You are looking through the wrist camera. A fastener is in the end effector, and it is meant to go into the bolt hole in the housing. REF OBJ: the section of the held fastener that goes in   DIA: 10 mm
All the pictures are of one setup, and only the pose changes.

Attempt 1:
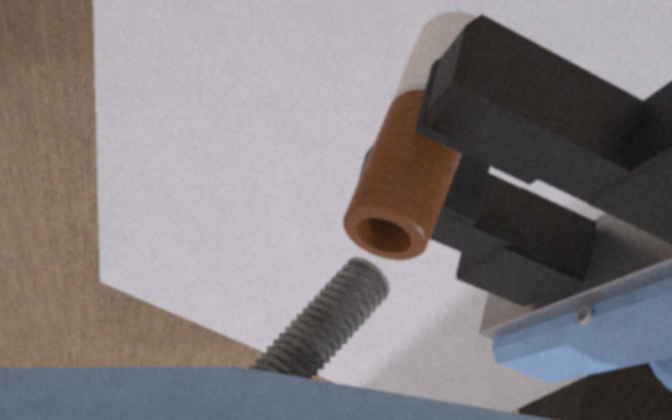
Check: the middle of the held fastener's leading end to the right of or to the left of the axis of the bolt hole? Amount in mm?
0.4 mm right
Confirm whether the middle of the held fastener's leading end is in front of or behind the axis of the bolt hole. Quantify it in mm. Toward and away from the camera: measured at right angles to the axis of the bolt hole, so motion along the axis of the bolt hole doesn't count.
3.7 mm in front
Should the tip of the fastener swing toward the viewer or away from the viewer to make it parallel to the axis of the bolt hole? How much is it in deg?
1.8° toward
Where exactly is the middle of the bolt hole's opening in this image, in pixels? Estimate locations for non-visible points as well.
[383, 236]

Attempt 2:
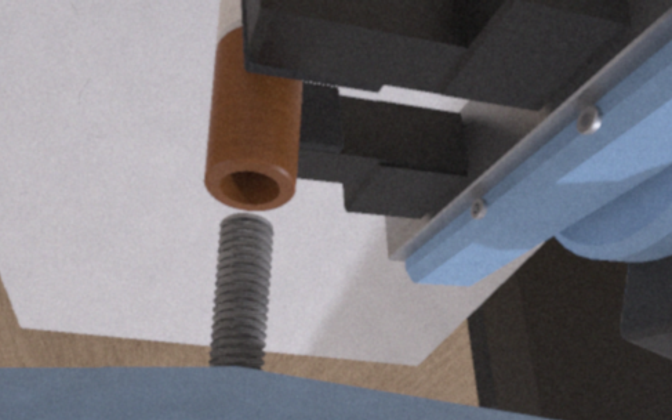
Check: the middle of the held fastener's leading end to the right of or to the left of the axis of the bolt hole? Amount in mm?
0.0 mm
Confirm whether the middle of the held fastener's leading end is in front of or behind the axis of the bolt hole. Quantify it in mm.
0.0 mm
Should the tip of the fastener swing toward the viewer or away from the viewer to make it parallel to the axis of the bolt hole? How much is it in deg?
0.0°
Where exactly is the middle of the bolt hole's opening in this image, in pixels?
[249, 188]

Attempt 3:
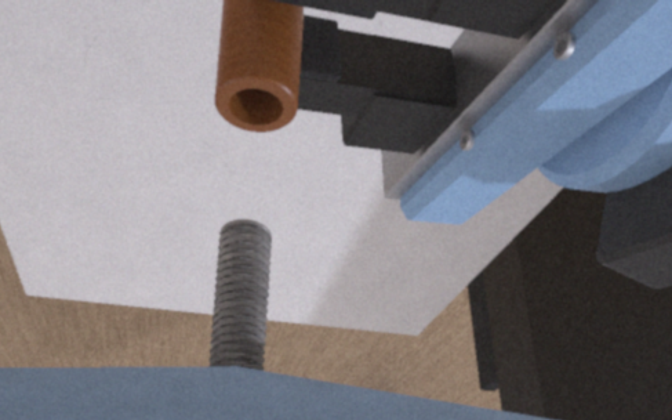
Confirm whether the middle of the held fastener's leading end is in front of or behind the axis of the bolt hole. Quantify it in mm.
4.7 mm in front
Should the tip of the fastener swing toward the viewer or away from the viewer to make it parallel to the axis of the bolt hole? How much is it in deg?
8.2° toward
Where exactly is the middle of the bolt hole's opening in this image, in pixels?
[255, 107]

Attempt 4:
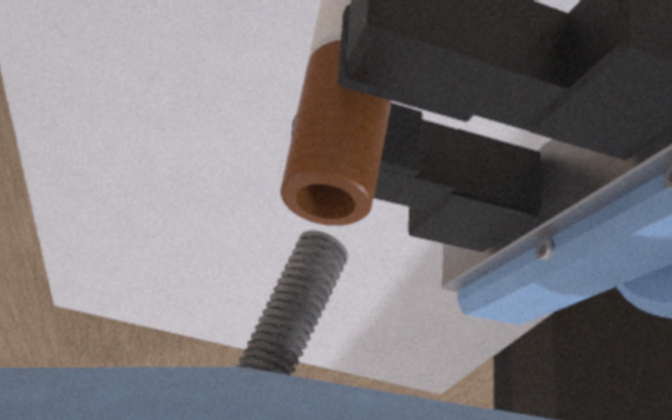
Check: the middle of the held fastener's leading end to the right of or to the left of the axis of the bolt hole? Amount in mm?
1.4 mm right
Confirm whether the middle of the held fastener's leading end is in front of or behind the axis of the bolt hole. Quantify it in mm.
2.0 mm behind
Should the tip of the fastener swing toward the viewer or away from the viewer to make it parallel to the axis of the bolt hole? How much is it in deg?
1.1° toward
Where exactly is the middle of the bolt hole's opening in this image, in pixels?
[325, 202]

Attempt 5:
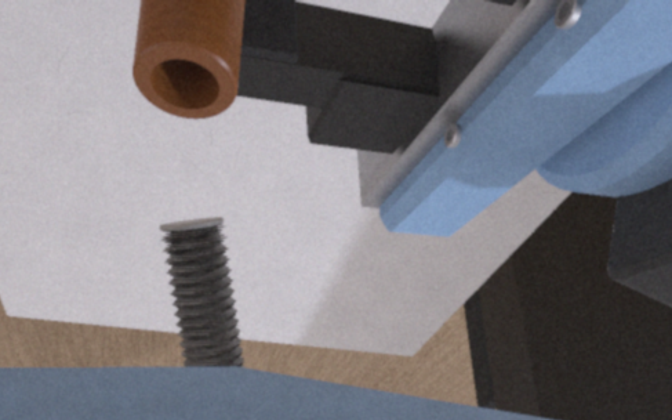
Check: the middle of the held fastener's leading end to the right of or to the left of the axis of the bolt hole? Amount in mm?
2.9 mm right
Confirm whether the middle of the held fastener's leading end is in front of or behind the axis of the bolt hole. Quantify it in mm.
4.9 mm in front
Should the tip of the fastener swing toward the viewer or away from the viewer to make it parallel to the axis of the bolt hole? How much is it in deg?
30.3° away
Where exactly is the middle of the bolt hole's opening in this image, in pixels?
[185, 85]

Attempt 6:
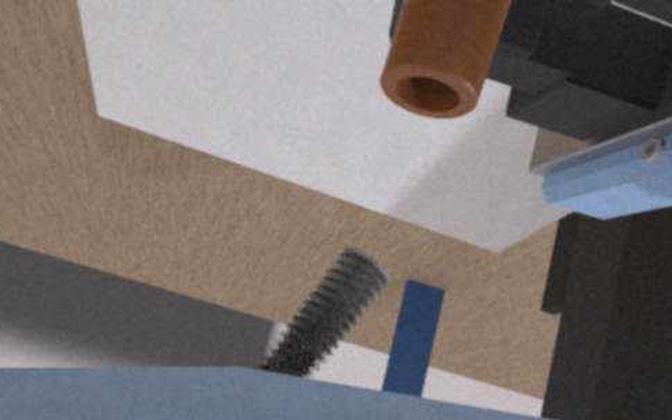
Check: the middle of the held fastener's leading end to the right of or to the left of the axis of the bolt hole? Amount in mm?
0.8 mm left
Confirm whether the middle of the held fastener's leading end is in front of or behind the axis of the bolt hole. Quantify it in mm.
4.7 mm in front
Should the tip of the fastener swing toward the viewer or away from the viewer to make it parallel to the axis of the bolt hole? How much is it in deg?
4.0° toward
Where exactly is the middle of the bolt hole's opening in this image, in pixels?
[427, 95]

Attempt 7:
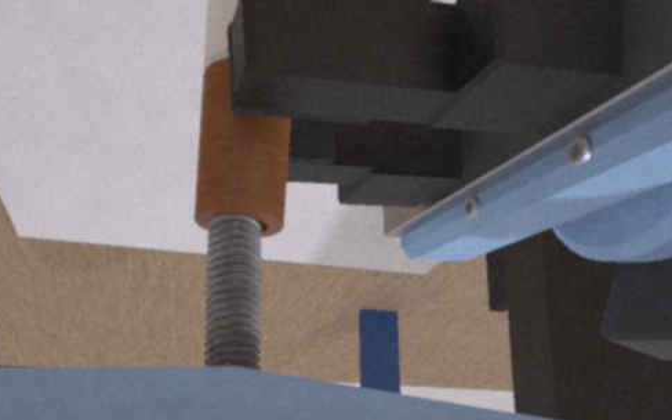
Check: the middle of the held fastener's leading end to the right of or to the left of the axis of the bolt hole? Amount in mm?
0.8 mm left
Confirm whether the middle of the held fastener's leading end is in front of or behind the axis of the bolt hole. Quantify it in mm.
2.7 mm in front
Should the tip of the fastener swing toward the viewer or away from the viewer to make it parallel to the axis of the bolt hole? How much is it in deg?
13.3° toward
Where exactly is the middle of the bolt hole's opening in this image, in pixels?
[239, 225]

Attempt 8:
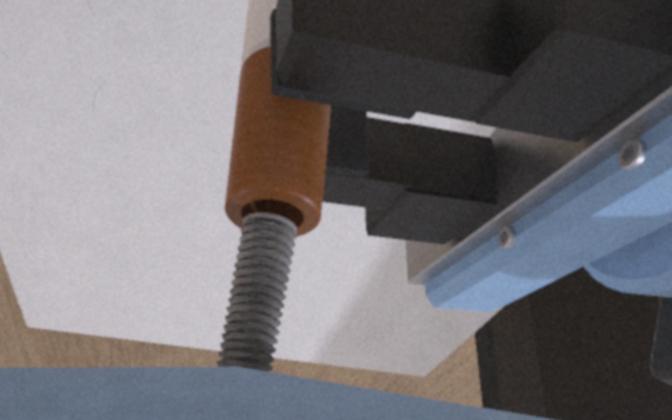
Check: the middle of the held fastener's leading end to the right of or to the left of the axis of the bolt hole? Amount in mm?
0.2 mm left
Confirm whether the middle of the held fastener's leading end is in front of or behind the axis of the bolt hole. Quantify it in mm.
1.8 mm behind
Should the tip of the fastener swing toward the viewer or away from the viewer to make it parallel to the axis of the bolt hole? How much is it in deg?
4.1° away
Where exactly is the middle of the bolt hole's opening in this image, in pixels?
[272, 216]
